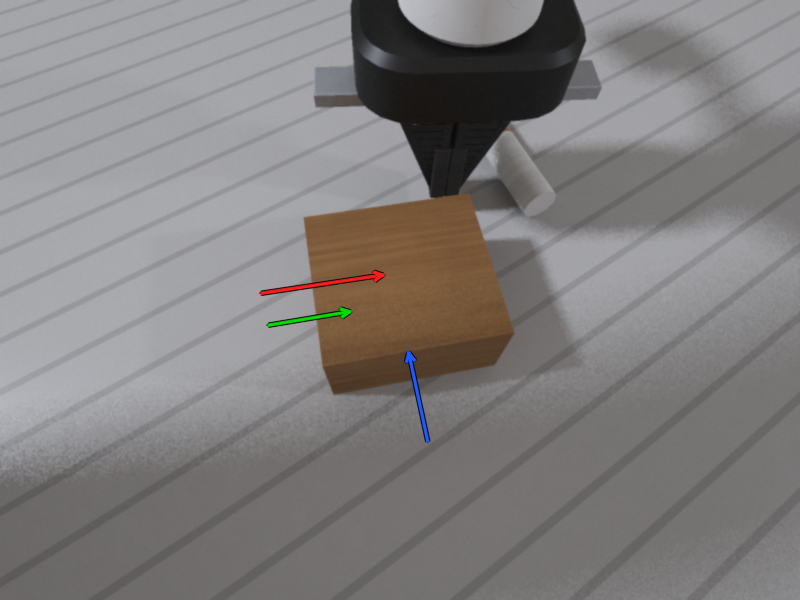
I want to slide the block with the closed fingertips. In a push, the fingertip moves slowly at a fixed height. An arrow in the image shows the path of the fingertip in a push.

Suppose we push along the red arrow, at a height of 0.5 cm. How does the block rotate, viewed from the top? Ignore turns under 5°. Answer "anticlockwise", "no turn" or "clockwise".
clockwise
